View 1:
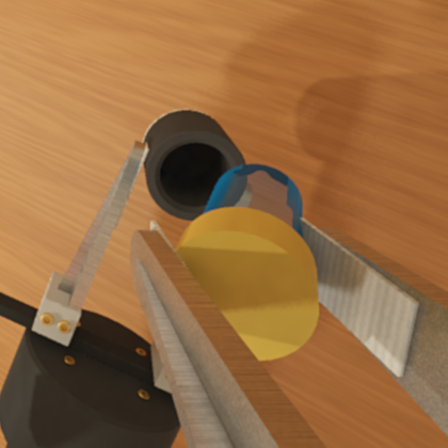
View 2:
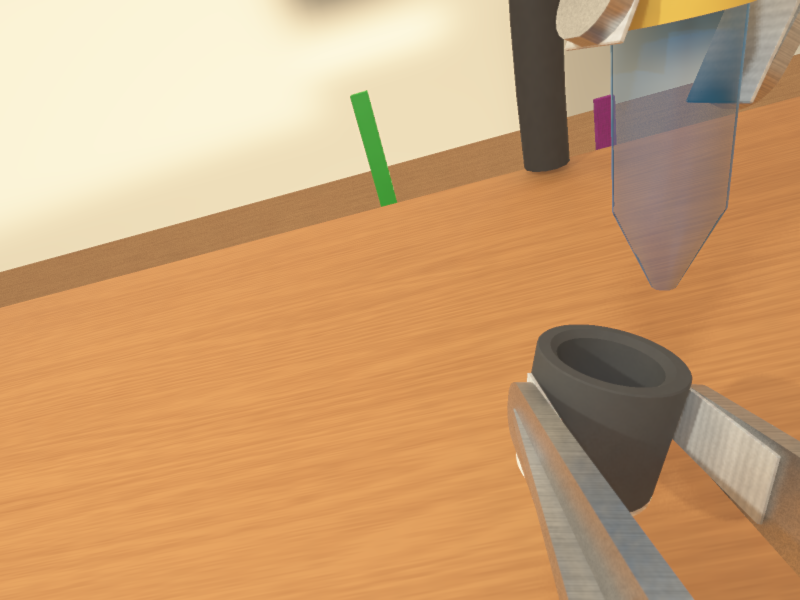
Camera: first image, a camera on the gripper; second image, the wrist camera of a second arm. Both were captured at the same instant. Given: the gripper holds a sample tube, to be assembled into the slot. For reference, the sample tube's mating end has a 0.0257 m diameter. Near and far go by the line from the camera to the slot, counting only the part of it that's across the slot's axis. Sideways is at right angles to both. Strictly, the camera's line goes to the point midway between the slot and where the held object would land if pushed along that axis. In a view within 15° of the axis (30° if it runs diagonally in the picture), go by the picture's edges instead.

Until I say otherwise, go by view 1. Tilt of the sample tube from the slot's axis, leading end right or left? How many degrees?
Right, 15°
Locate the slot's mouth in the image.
(195, 176)
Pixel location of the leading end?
(260, 179)
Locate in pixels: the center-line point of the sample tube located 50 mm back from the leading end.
(248, 238)
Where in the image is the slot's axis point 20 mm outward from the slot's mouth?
(203, 196)
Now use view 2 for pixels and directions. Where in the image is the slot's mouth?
(610, 354)
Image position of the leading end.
(663, 284)
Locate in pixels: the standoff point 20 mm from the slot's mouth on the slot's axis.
(629, 285)
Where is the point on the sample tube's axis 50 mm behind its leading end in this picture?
(672, 96)
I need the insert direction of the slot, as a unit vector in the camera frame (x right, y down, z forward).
[-0.05, 0.92, 0.38]
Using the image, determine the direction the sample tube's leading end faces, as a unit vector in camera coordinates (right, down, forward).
[0.23, 0.86, 0.46]
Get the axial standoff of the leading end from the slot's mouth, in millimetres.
16.4 mm
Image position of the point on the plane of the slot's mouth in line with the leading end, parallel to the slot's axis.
(648, 337)
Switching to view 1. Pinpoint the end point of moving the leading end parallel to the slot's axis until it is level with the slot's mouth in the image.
(249, 164)
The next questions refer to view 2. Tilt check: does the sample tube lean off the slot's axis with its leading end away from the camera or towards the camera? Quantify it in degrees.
Away, 13°
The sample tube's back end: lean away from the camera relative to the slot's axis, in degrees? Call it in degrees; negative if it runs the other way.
-13
